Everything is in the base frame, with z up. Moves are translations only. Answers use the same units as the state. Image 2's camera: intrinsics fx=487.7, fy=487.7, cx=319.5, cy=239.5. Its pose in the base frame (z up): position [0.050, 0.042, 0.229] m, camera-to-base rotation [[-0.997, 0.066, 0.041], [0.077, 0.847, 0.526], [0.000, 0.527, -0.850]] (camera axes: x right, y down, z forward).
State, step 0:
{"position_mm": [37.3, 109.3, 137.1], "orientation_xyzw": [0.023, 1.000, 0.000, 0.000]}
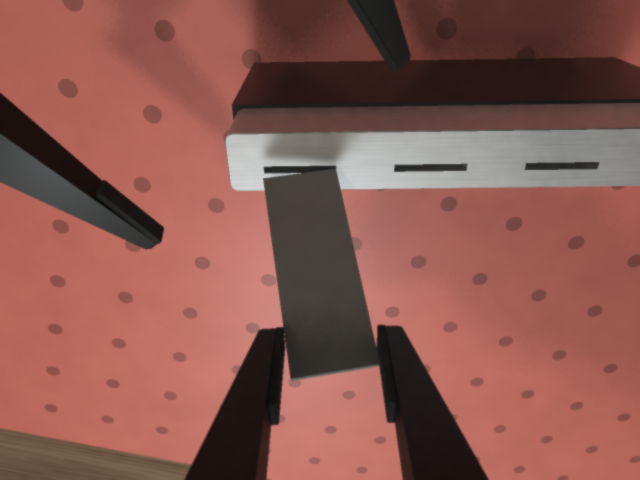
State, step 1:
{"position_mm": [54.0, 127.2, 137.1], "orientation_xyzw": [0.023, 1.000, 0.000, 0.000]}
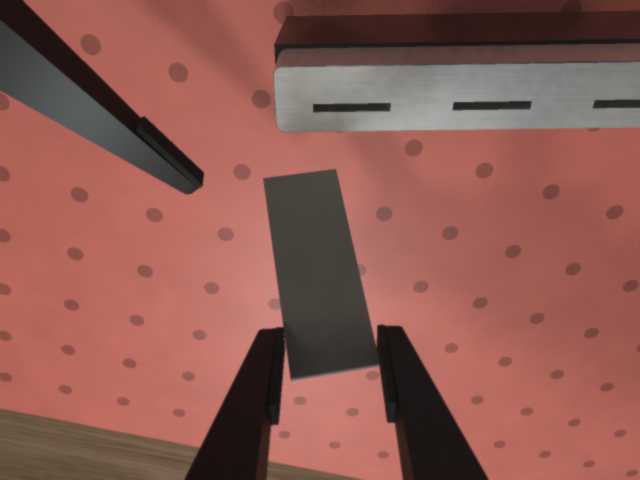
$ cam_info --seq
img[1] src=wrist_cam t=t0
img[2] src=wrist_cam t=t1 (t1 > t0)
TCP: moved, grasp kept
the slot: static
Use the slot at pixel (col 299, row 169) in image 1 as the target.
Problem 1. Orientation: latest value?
[0.023, 1.000, 0.000, 0.000]
